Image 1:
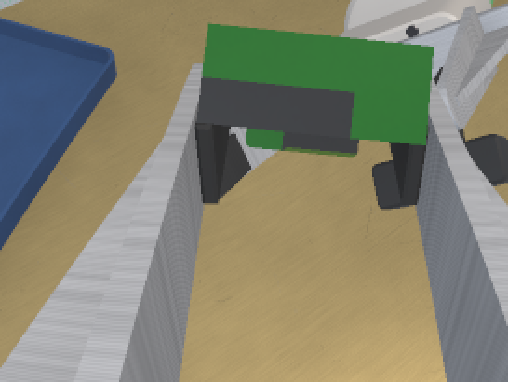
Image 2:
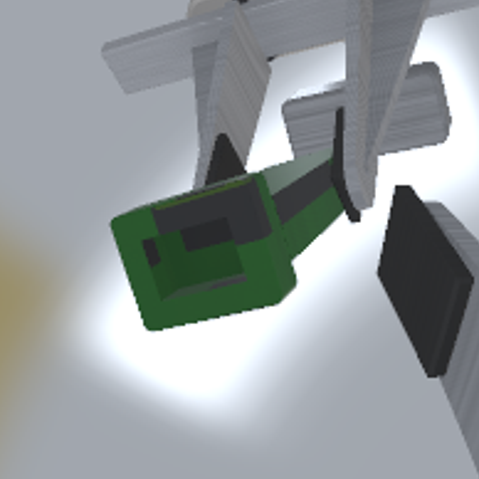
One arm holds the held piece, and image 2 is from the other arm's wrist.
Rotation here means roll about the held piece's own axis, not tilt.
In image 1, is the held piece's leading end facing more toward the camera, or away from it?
Away
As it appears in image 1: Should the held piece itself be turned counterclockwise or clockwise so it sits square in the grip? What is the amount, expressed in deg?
Counterclockwise, 5°
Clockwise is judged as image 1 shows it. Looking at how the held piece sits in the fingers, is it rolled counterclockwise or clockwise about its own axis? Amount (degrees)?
Clockwise, 5°
